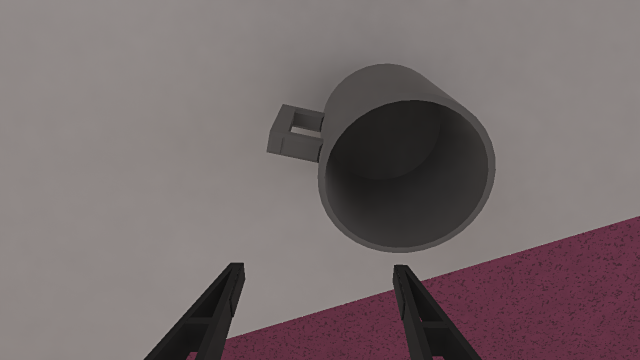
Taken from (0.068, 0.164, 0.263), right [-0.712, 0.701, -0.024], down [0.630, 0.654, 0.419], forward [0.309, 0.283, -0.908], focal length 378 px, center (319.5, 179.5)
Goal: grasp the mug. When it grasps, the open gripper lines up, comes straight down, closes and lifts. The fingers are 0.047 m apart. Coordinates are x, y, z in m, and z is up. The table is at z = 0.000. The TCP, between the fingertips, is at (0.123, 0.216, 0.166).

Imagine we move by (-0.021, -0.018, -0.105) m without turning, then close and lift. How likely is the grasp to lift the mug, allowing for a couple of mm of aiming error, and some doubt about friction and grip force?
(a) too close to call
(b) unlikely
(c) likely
a

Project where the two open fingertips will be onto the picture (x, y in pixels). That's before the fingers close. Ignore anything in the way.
(284, 105) and (372, 106)

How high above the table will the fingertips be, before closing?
0.062 m
